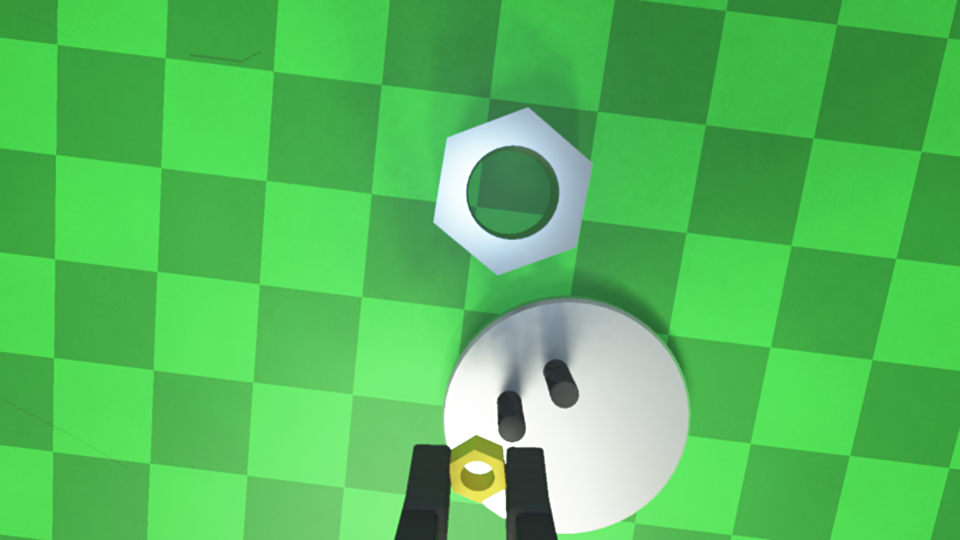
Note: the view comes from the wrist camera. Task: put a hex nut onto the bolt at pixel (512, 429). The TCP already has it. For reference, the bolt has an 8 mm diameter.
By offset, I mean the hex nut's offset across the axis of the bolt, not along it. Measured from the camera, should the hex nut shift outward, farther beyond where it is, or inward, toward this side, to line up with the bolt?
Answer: Inward

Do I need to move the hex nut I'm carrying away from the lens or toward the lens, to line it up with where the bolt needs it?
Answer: I need to move it toward the lens.

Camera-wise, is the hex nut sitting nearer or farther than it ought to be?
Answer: farther

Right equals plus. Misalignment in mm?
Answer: -9 mm

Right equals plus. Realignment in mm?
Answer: 9 mm

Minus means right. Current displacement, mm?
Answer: 9 mm

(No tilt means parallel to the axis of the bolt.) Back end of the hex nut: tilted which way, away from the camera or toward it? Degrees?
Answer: Away from the camera, 7.8°

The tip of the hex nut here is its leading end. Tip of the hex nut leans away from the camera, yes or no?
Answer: No

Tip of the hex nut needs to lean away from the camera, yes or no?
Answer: Yes
